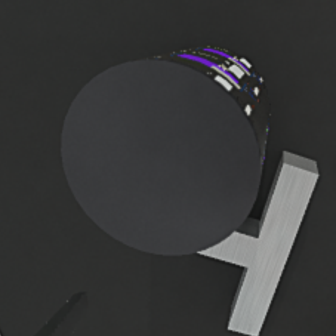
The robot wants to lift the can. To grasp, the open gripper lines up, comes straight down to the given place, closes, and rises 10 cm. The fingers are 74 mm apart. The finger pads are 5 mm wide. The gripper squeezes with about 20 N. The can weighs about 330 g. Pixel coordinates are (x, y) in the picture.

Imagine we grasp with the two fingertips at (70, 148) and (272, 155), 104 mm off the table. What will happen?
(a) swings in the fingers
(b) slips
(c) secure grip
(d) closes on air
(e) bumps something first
c
